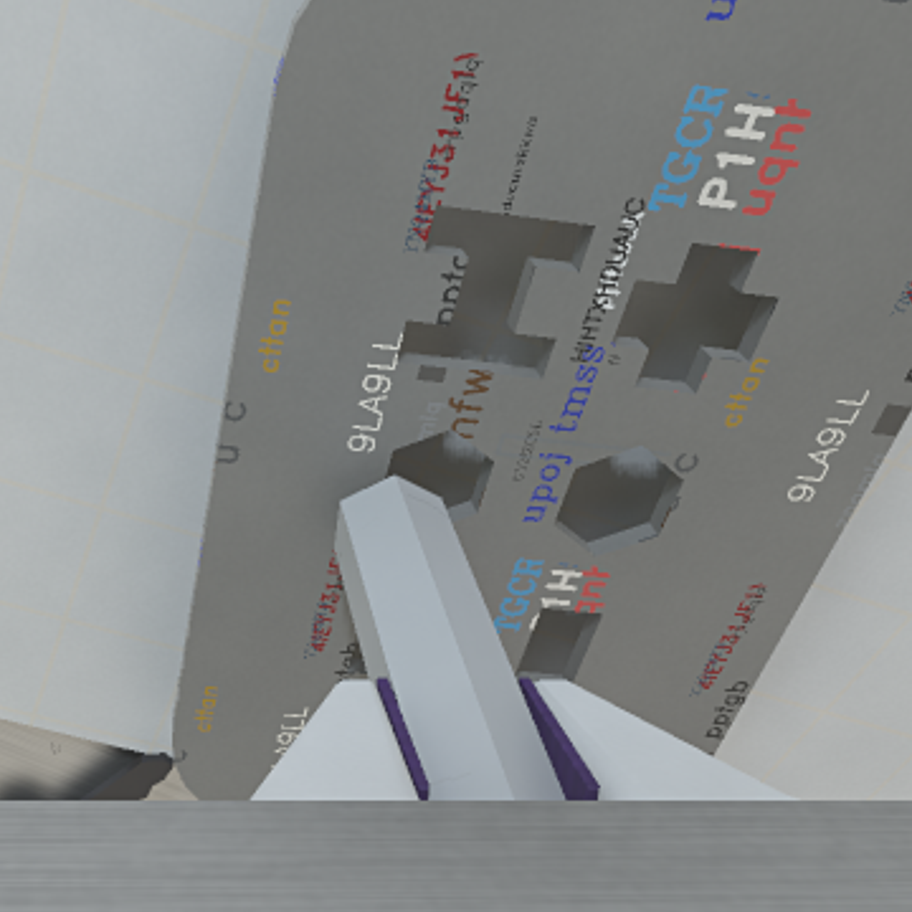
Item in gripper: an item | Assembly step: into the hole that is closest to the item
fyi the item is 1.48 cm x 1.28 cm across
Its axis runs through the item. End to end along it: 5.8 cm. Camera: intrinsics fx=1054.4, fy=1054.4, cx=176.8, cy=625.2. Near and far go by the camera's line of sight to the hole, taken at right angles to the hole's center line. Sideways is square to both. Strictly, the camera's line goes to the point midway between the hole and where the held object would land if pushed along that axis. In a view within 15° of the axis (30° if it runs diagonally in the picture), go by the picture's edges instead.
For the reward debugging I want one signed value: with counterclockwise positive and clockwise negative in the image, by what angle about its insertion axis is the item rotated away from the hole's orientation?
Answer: 7°

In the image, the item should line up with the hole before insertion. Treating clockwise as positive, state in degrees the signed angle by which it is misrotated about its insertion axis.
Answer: -7°

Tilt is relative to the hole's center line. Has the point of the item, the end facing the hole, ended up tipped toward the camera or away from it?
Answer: Toward the camera

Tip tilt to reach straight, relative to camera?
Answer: 6° away from the camera.

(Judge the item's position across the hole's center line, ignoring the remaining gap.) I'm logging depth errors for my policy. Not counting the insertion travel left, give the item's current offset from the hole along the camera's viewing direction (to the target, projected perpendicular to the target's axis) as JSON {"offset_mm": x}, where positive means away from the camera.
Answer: {"offset_mm": 1.4}

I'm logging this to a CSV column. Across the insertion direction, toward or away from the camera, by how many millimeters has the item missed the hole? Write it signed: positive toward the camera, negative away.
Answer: -1.4
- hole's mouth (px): (435, 482)
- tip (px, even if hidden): (385, 519)
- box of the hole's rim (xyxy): [380, 431, 492, 530]
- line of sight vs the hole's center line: 31°
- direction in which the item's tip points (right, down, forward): [-0.05, -0.67, 0.74]
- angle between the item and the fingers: 17°
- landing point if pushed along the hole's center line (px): (383, 512)
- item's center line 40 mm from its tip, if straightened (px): (450, 727)
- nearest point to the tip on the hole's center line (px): (438, 489)
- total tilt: 6°
